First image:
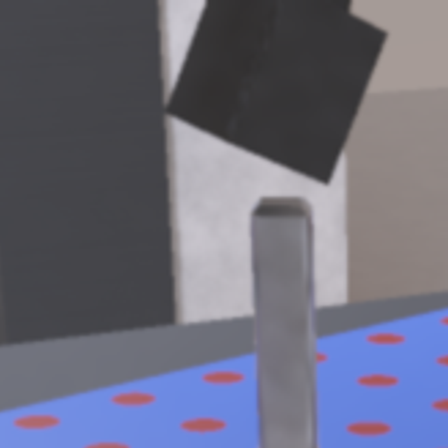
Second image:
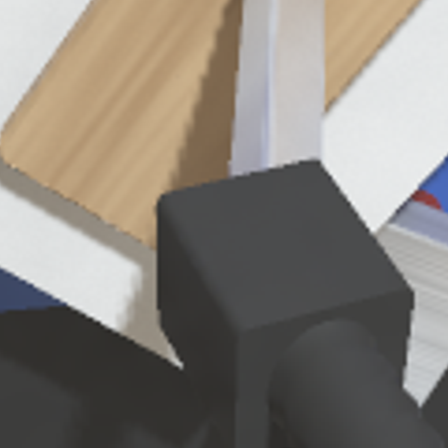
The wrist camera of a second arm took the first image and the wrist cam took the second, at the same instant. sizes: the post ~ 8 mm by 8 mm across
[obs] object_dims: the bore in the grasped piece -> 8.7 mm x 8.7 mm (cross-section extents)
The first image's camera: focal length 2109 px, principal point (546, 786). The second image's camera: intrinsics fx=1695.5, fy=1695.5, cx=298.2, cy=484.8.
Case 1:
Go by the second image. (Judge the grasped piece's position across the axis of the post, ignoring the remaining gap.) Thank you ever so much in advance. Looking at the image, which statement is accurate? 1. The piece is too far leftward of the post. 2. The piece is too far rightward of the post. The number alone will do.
1
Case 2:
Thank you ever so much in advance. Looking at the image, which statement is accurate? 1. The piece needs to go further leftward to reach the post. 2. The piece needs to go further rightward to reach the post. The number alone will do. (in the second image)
2
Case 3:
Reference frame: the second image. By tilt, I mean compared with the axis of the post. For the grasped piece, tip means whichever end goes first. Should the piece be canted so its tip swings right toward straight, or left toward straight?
Right
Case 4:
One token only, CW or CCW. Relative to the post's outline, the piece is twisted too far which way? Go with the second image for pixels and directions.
CCW
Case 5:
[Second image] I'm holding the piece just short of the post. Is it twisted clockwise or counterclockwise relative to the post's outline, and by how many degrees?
Counterclockwise, 34 degrees.
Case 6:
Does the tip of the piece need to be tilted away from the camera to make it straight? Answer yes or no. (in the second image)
yes
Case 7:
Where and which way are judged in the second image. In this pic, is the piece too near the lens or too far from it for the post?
Too near
